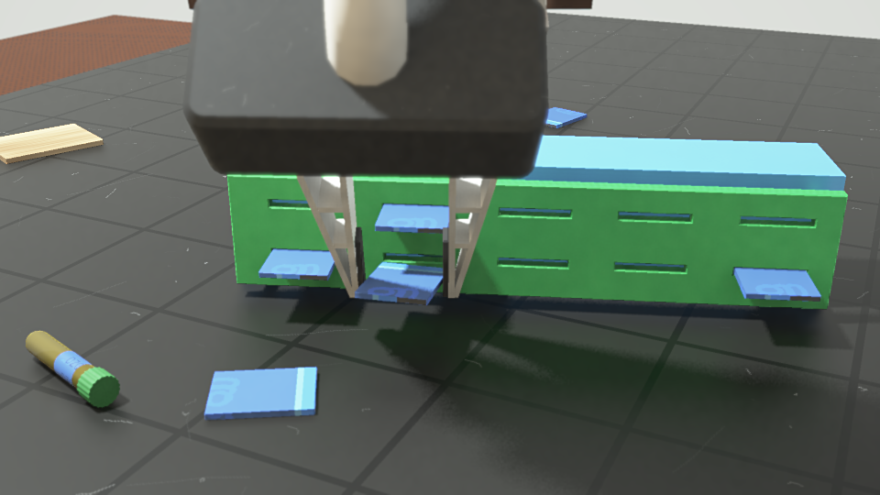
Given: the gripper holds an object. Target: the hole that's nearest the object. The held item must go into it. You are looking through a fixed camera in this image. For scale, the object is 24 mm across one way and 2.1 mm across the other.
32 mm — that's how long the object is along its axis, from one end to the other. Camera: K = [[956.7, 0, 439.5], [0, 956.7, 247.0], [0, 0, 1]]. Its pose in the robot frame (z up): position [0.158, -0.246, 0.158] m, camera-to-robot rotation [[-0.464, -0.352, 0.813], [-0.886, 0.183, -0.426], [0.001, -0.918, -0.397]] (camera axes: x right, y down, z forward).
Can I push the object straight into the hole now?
No. Tilt the object's rear end 9.1 degrees to the right and 4.0 degrees further from the camera, pivoting on its leading end. Then guide it straight in.
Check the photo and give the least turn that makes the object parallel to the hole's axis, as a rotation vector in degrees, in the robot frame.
[-3, -5, 8]
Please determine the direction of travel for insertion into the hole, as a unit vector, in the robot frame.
[0.84, -0.55, 0.00]
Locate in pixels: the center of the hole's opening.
(418, 258)
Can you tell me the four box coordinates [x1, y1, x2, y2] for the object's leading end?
[382, 262, 449, 274]
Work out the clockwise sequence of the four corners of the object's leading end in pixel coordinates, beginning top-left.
(382, 262), (449, 268), (449, 274), (382, 267)
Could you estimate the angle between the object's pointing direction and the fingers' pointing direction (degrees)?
63.1
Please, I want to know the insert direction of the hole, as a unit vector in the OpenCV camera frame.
[0.10, -0.40, 0.91]
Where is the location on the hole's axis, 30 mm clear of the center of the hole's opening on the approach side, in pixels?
(407, 295)
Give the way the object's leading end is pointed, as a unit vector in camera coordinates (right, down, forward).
[0.23, -0.28, 0.93]
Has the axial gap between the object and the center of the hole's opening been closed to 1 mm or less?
no
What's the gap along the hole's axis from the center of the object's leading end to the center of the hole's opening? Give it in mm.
7.9 mm
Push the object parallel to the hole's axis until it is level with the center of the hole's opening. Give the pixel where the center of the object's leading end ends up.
(418, 259)
